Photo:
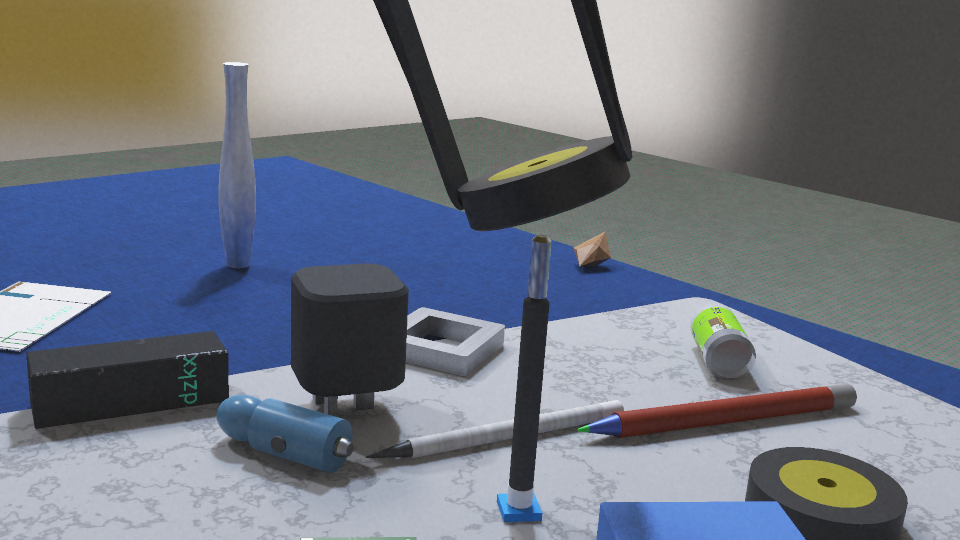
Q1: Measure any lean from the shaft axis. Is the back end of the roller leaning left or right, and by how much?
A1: Left, 22°
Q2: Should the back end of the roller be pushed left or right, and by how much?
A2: Right, 22°
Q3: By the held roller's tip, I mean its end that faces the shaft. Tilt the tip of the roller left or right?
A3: Left
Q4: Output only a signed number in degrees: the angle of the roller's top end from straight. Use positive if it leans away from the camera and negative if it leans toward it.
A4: 4
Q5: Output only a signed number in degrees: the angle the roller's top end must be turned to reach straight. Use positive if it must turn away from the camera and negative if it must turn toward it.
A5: -4
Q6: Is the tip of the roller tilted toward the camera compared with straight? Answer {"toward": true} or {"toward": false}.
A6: {"toward": true}
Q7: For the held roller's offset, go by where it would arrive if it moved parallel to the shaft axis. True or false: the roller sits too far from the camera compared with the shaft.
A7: True
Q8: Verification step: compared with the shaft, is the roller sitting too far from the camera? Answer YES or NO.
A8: YES
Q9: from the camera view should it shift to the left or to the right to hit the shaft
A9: to the left
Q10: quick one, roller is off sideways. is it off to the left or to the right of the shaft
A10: to the right
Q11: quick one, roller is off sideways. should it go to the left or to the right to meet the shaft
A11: to the left
